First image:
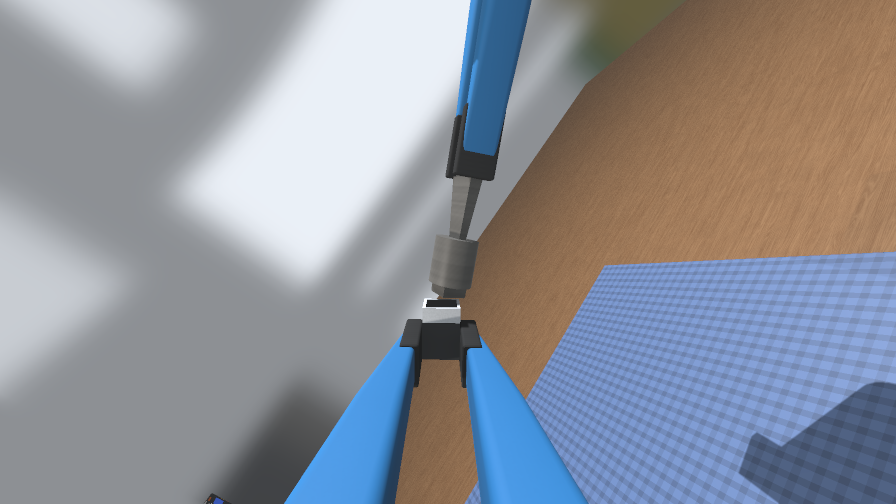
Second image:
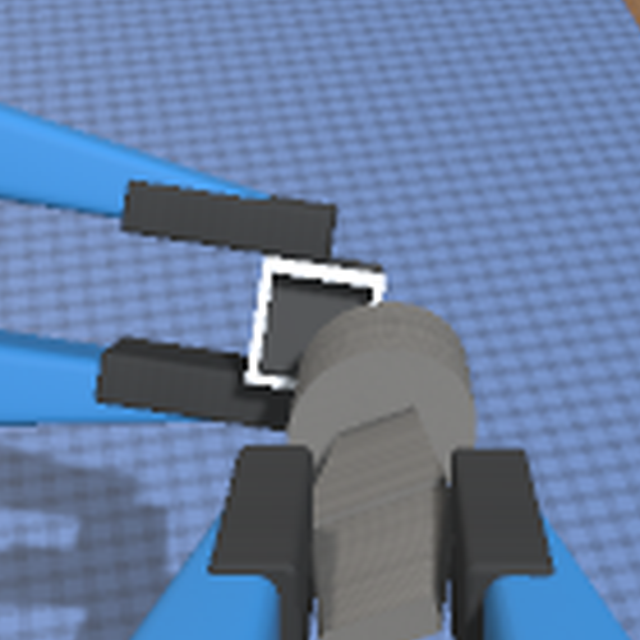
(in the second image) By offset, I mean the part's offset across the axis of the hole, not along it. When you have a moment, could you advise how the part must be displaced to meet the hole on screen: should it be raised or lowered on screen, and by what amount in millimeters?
Raised, 4.5 mm
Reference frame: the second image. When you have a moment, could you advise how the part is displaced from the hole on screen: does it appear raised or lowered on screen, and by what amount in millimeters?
Lowered, 4.5 mm
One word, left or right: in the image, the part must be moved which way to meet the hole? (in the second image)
left
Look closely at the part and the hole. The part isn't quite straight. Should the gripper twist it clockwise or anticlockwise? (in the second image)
clockwise
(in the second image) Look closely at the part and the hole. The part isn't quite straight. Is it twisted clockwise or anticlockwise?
anticlockwise
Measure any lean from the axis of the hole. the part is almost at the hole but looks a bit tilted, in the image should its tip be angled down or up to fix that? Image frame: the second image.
its tip should be angled down.
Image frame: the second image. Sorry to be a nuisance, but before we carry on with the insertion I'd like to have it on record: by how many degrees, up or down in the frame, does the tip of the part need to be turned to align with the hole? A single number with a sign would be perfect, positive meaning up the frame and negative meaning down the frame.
-8°
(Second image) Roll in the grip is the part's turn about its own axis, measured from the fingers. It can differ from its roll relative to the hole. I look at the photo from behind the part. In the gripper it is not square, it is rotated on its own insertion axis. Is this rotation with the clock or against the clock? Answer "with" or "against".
against
